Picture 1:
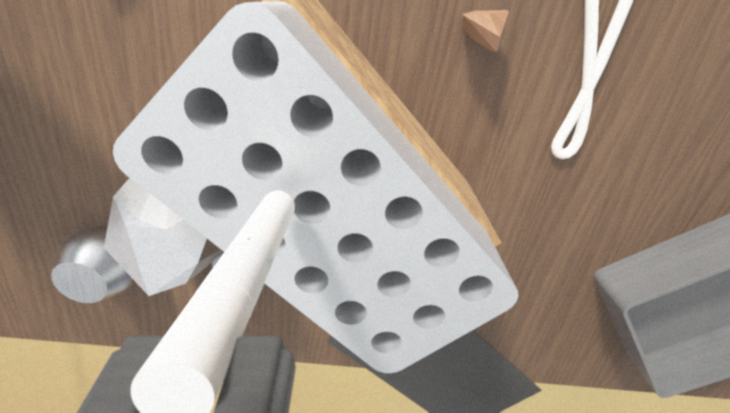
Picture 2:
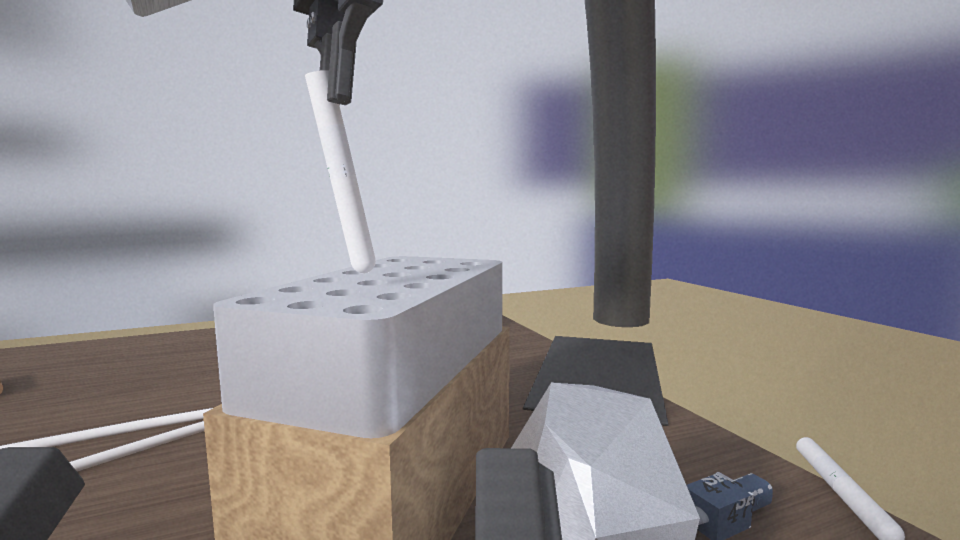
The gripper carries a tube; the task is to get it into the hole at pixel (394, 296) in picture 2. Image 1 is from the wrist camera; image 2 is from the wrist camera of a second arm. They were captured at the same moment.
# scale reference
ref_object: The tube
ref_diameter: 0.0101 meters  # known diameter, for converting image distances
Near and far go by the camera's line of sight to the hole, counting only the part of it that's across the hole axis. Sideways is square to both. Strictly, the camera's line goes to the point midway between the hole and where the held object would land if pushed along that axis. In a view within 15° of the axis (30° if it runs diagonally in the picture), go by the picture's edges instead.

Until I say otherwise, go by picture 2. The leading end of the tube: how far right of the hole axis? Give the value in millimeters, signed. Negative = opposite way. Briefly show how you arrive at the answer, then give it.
Tip at (366, 272), hole at (394, 296)
Gap along the axis ≈ 6.2 mm
Pushed straight in, it lands at (366, 287)
Its miss has a component of 27.0 px left
Scale that way ≈ 2.54 px/mm
Offset = 27.0 / 2.54 = 10.6 mm
Answer: -10.6

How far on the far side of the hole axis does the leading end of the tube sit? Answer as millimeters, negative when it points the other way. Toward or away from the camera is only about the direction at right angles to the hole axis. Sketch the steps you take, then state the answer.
Picture 2: tip at (366, 272), hole at (394, 296)
Picture 1: tip at (280, 202), hole at (218, 202)
Let g be the gap along the axis, d the offset away from picture 2's camera, and s the offset to the right in picture 2
s ≈ -10.6 mm
In picture 2 it looks 10.3 mm out along the axis: 0.98 g + 0.2 d + 0.01 s = 10.3
In picture 1 it looks 15.9 mm across the axis (right is positive): 0.94 d + 0.34 s = 15.9
Solving: g = 6.4 mm, d = 20.7 mm
Answer: +20.7

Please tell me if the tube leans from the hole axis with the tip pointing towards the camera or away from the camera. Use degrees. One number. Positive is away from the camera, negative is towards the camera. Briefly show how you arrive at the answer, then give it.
If it were straight, the tube would be seen about 81° from end-on
It's seen about 80° from end-on
Its tail end leans 81 - 80 = 1° towards the camera, so its tip points away from the camera
Answer: +1

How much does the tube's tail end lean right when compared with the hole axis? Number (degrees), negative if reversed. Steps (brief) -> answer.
Tip at (366, 272)
50 mm back along its center line: (337, 151)
If it were straight, that would be at (361, 149)
The difference has a component of 24.3 px left
At about 2.58 px/mm, that's 24.3 / 2.58 = 9.4 mm
Its tail end leans asin(9.4 / 50) = 11° that way, so its tip points right
Answer: -11
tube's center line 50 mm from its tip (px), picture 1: (238, 278)
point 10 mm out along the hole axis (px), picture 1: (207, 216)
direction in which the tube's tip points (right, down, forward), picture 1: [-0.04, -0.30, 0.95]
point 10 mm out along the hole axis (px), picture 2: (393, 270)
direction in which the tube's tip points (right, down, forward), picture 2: [0.18, 0.96, 0.21]
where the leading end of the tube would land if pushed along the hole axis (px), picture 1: (284, 193)

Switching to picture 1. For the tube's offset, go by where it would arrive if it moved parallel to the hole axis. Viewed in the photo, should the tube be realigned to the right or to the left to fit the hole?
Left
